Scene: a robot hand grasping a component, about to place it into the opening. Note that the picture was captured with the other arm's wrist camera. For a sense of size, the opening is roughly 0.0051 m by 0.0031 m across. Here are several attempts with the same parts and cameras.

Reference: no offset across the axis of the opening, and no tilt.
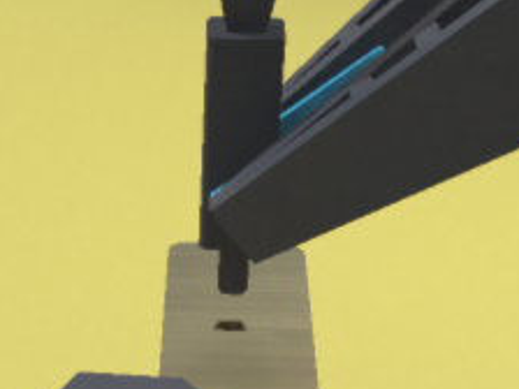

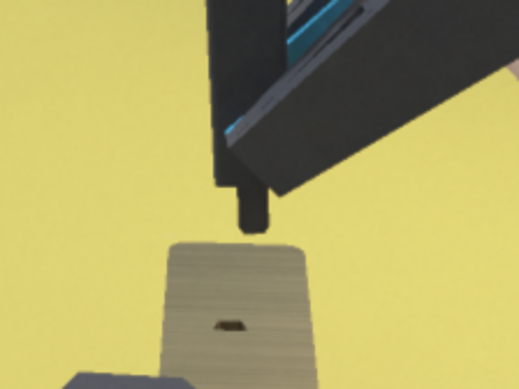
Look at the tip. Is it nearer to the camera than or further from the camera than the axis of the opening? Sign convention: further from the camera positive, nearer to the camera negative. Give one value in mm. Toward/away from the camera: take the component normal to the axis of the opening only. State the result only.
-0.9
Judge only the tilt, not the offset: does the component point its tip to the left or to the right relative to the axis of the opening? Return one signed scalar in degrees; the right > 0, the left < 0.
+5

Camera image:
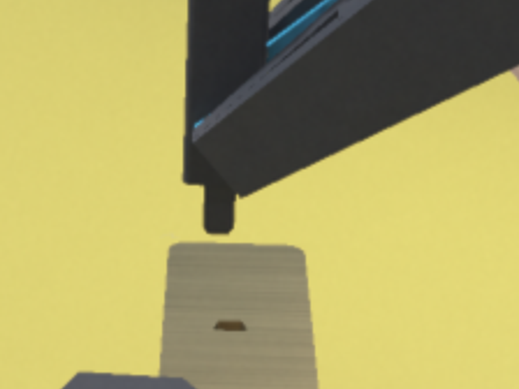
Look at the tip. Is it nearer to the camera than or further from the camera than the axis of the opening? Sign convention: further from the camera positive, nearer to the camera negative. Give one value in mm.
-4.3
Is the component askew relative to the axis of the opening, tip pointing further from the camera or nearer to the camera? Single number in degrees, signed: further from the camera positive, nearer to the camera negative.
0
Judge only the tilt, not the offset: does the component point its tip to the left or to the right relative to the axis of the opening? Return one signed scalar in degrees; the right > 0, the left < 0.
0

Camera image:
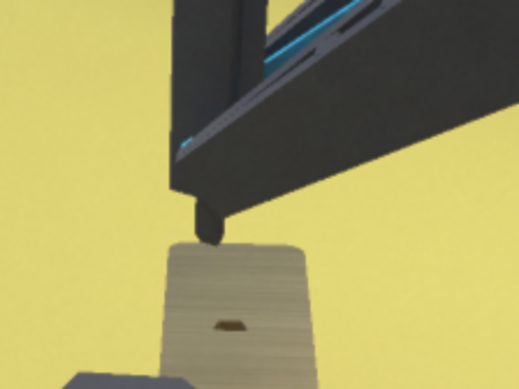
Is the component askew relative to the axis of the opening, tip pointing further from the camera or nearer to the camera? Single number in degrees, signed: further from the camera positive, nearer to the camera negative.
+3
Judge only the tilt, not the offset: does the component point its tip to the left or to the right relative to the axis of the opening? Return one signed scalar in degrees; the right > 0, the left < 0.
0

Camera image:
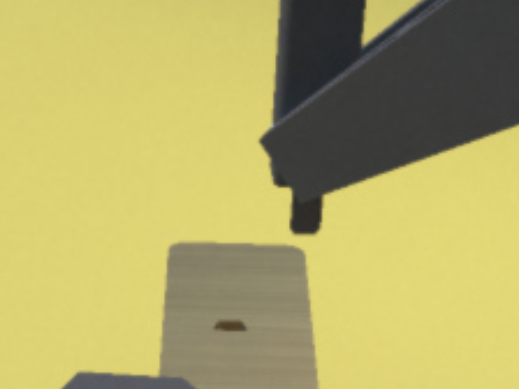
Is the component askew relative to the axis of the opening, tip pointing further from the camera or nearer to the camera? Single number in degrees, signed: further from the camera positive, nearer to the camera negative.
0
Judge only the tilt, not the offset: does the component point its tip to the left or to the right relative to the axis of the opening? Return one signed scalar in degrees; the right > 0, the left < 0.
0

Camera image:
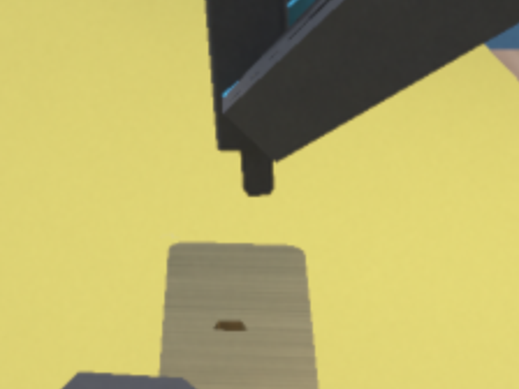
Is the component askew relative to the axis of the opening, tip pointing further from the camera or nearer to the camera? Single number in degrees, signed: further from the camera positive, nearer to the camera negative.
+4
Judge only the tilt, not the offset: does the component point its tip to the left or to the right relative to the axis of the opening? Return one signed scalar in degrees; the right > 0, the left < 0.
+6

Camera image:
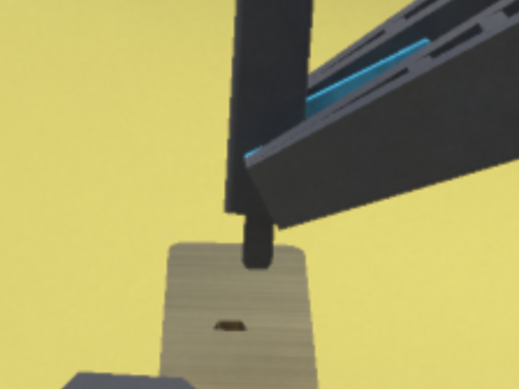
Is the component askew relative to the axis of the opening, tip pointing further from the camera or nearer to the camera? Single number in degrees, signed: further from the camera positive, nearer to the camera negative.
-10
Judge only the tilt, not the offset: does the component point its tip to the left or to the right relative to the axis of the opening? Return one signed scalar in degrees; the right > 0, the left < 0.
0

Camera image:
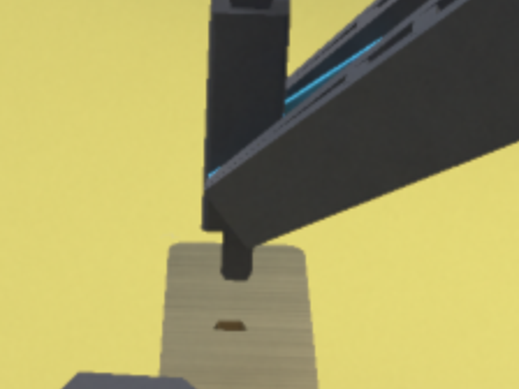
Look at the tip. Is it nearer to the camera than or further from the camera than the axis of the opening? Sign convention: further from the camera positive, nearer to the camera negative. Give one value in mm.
-3.5
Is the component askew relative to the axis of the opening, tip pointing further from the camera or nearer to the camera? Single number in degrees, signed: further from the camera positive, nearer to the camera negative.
-1
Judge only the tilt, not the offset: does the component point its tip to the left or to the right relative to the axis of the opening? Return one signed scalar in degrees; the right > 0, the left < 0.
0
